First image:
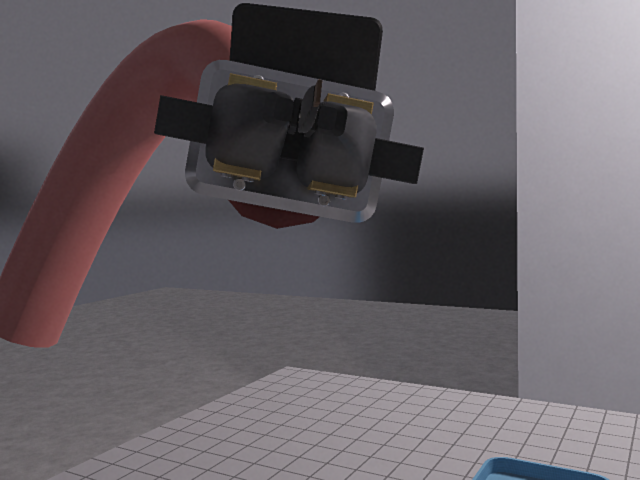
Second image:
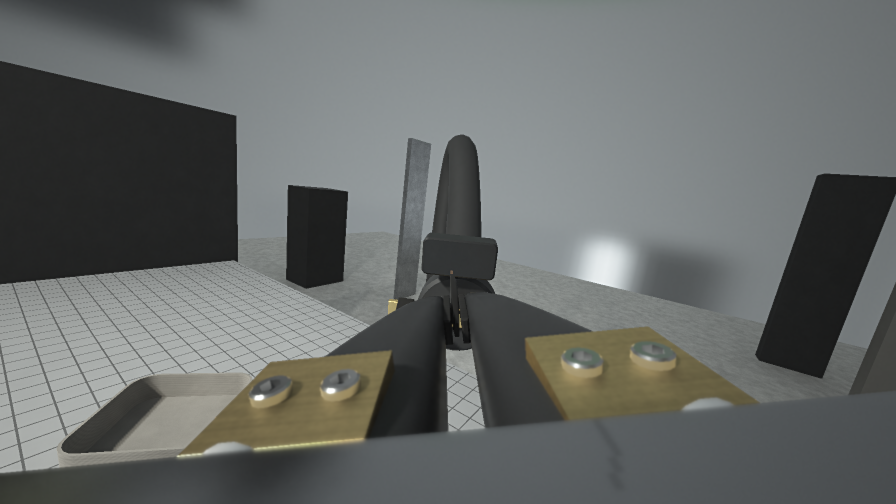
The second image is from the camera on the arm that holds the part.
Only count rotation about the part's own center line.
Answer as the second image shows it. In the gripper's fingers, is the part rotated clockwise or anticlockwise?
clockwise
